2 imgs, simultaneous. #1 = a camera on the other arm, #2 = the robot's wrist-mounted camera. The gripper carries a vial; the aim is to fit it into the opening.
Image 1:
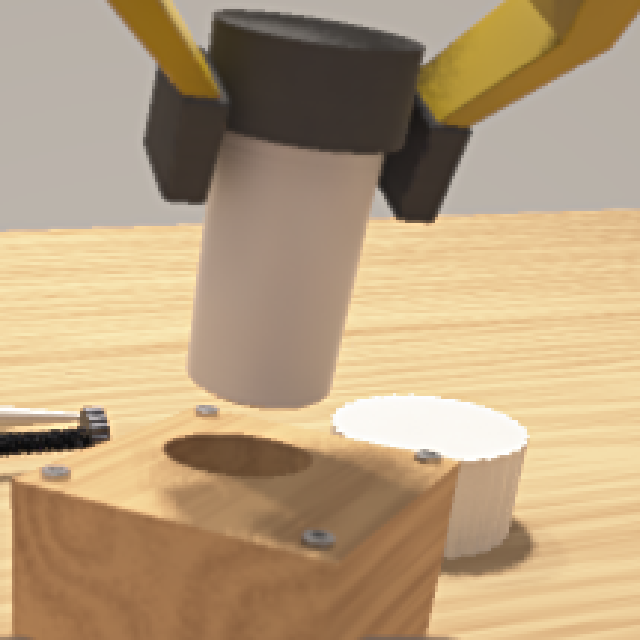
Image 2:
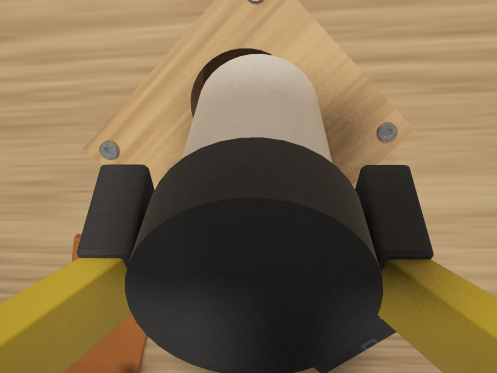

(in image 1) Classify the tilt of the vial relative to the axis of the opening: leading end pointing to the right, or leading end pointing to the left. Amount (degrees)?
4 degrees left

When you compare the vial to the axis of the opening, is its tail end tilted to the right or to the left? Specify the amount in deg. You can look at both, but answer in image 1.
4 degrees right

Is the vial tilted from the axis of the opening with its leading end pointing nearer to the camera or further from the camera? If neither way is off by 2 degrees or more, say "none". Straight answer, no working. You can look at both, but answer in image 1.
Further

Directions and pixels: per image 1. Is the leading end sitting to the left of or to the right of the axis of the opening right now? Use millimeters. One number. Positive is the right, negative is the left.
+2

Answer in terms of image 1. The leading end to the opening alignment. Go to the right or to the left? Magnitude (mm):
2 mm left
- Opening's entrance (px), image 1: (237, 453)
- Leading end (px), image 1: (257, 381)
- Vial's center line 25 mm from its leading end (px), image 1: (281, 246)
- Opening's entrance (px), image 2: (245, 105)
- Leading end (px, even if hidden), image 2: (258, 111)
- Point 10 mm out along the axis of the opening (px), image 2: (244, 116)
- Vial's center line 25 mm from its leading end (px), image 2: (256, 168)
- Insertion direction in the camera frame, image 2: [0.04, -0.42, 0.91]
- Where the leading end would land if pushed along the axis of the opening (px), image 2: (259, 97)
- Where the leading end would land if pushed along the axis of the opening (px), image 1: (250, 450)

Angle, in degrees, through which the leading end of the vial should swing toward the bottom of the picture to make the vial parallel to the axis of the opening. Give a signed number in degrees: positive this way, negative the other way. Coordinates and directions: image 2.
+10

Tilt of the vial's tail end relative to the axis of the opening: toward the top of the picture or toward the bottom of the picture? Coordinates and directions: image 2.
Down
